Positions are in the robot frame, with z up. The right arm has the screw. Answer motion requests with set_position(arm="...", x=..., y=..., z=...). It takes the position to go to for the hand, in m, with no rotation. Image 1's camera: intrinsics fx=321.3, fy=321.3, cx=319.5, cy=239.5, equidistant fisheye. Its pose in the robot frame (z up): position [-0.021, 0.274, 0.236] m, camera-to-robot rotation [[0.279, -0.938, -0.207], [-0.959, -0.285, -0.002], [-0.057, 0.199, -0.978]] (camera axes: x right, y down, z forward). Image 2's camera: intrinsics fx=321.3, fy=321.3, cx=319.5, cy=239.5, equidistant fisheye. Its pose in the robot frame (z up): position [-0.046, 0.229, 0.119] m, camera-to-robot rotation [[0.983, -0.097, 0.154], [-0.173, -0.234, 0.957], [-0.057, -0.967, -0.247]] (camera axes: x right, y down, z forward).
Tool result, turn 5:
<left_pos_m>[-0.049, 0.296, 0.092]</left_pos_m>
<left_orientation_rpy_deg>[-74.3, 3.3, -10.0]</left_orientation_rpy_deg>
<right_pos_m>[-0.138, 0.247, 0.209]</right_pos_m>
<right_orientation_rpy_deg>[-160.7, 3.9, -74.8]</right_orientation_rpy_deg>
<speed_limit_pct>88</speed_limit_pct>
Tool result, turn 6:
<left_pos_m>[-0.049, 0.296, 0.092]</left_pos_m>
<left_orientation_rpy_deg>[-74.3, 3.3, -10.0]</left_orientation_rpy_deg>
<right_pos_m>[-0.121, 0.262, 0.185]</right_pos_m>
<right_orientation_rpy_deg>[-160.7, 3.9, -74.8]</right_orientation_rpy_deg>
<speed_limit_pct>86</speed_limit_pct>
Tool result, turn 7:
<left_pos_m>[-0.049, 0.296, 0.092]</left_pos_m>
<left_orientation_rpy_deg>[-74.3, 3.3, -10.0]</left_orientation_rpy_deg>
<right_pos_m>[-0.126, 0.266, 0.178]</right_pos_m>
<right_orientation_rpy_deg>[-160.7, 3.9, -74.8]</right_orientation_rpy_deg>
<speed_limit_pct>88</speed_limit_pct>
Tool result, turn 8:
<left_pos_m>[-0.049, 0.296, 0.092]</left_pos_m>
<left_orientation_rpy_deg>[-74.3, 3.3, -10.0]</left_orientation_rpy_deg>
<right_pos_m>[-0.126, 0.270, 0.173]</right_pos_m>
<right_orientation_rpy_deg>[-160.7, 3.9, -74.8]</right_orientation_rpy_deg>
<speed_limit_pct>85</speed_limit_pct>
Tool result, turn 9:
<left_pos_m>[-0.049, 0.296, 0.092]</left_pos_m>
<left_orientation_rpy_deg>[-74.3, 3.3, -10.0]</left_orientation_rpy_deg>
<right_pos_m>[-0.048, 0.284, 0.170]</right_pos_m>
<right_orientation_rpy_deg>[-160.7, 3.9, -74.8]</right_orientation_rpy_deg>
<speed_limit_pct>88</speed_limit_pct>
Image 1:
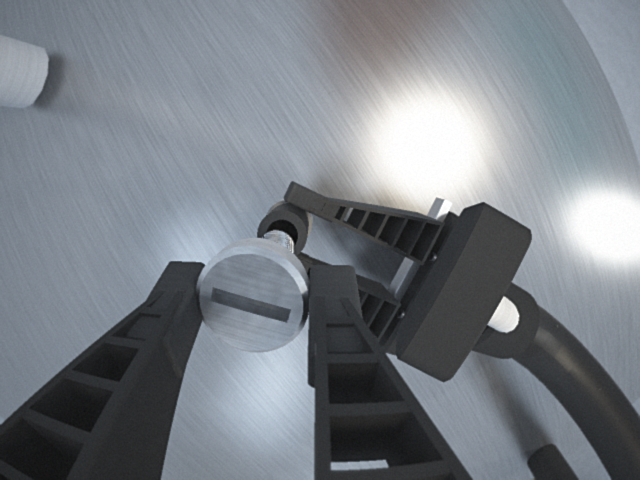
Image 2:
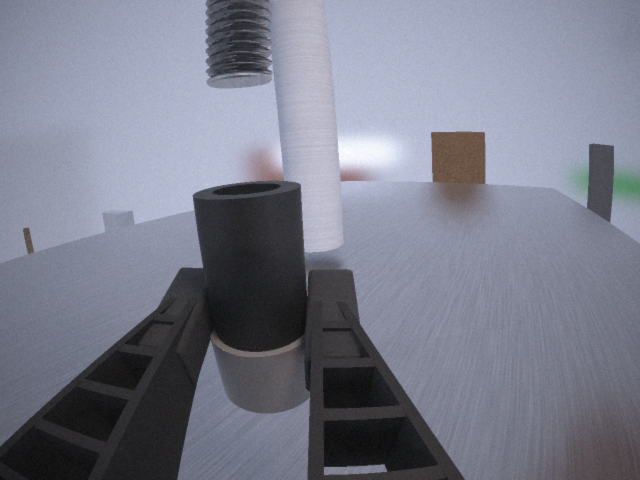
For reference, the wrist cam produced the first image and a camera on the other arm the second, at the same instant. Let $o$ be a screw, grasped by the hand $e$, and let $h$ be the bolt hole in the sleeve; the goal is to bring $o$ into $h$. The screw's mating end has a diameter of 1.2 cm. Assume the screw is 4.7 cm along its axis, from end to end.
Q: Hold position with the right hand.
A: set_position(arm="right", x=-0.048, y=0.284, z=0.170)
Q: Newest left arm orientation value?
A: [-74.3, 3.3, -10.0]
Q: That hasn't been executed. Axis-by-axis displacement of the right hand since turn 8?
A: [0.078, 0.014, -0.003]
